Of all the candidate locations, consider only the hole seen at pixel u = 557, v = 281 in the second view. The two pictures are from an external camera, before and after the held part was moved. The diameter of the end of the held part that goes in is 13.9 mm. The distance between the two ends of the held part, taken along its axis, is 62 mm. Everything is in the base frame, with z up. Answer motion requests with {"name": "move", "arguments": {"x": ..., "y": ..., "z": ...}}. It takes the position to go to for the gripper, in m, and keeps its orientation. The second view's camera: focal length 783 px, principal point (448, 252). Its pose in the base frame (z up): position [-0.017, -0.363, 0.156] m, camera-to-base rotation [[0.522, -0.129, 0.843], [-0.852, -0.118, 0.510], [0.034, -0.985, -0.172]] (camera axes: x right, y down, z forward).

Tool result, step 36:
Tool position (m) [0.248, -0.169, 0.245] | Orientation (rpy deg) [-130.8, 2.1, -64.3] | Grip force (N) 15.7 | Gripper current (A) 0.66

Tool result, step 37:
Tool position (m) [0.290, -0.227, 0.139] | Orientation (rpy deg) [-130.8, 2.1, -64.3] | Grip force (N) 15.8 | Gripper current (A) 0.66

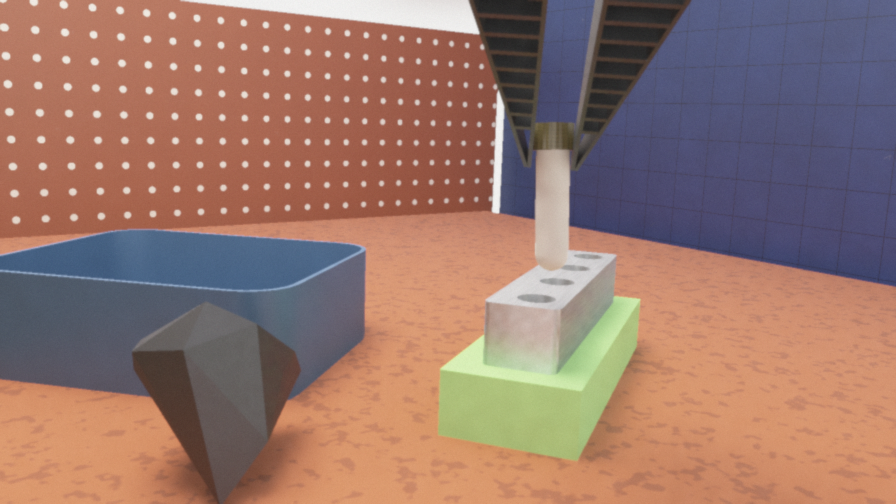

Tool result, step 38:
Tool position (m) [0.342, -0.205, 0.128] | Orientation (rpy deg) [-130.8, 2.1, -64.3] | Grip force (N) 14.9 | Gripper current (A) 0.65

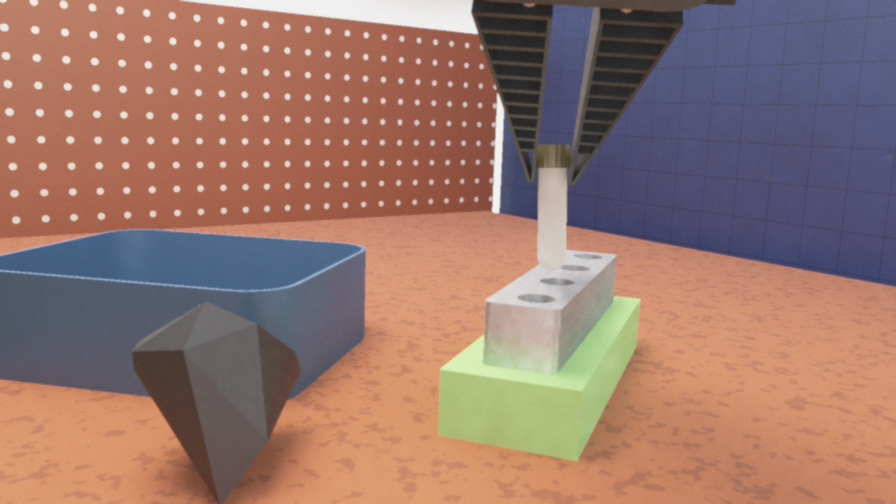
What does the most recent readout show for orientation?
[-130.8, 2.1, -64.3]
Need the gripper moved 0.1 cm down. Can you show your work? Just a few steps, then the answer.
Now at [0.342, -0.205, 0.128]
Move by [0.000, 0.000, -0.001]
x: 0.342 + 0.000 = 0.342
y: -0.205 + 0.000 = -0.205
z: 0.128 - 0.001 = 0.127
So: {"name": "move", "arguments": {"x": 0.342, "y": -0.205, "z": 0.127}}
